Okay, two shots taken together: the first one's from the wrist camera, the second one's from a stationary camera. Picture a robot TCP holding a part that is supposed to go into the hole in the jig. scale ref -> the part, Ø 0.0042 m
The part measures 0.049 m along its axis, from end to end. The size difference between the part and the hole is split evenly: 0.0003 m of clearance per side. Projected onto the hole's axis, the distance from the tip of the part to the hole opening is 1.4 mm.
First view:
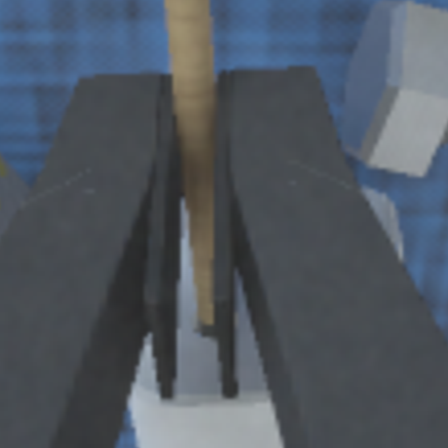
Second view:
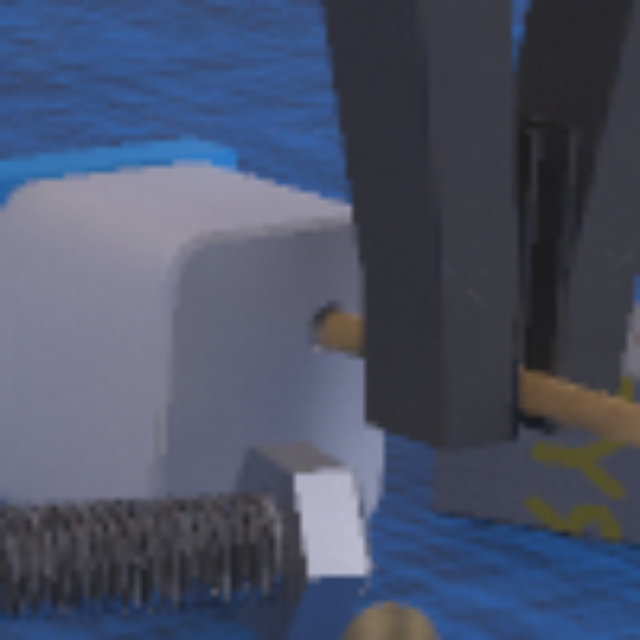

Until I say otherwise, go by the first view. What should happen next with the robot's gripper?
It's lined up and straight, so push it straight in.
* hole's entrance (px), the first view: (215, 320)
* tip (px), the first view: (215, 312)
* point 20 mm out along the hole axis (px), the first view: (201, 188)
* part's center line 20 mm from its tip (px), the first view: (202, 178)
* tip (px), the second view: (336, 330)
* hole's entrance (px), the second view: (328, 327)
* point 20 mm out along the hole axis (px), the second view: (457, 369)
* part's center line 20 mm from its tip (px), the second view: (466, 371)
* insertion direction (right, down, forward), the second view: [-0.68, -0.17, 0.71]
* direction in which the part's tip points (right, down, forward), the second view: [-0.68, -0.17, 0.71]
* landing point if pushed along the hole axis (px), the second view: (327, 327)
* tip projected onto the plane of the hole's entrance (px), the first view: (216, 320)
